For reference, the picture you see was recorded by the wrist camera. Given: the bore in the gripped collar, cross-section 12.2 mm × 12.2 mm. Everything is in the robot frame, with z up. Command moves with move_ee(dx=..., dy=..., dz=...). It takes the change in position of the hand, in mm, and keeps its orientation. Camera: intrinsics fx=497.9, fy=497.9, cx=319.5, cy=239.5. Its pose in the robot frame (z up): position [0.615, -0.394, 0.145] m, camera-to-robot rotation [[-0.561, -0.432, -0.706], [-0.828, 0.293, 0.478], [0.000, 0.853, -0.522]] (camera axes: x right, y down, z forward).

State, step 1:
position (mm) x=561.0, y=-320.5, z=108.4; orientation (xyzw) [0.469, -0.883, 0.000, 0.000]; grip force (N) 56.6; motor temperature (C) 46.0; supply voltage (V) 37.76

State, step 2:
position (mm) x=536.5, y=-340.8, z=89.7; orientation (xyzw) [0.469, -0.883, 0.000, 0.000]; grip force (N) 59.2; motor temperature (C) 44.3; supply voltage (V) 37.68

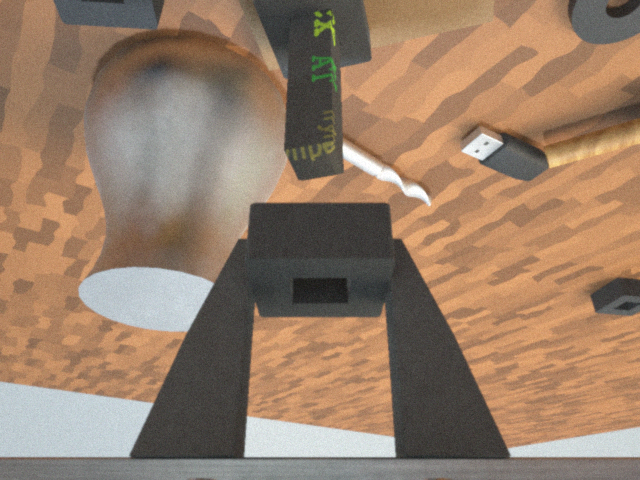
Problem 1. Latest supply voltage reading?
37.68 V
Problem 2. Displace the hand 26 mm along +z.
move_ee(dx=0.0, dy=0.0, dz=26.0)
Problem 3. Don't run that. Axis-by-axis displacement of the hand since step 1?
x=-24.5, y=-20.3, z=-18.7
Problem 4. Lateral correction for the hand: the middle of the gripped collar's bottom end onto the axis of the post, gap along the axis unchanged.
move_ee(dx=3.6, dy=-1.0, dz=0.0)
